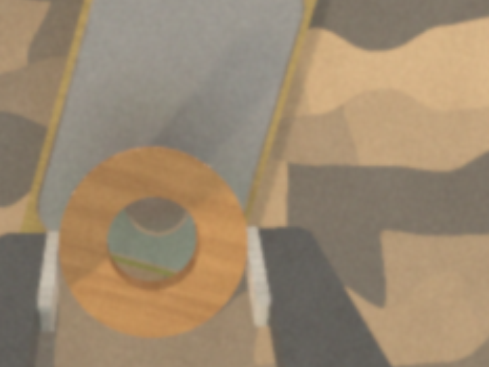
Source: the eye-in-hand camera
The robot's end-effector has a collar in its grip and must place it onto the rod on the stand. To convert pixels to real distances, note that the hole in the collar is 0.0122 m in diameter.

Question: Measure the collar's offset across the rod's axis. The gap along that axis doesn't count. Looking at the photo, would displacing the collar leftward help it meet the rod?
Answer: No
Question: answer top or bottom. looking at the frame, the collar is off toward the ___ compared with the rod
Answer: top
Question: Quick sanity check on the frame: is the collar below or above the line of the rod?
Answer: Above
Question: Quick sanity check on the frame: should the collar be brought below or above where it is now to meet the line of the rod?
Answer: Below
